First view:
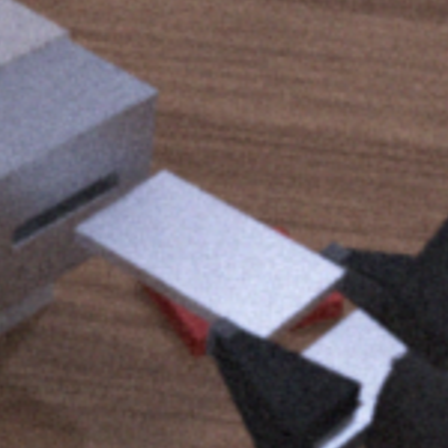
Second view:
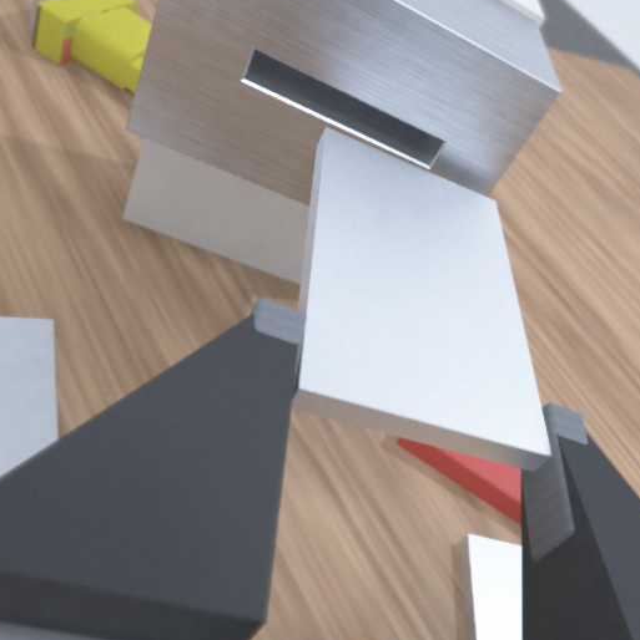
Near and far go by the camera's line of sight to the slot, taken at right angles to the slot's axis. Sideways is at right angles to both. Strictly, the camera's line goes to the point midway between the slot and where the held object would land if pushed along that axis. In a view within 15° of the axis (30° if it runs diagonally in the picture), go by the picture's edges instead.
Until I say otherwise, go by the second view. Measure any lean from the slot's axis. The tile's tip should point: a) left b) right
b

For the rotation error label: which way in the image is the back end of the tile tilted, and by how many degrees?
Right, 3°

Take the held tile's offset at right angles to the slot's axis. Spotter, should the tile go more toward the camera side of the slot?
Yes

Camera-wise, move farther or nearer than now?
Nearer

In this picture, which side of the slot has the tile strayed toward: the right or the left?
It has strayed toward the right.
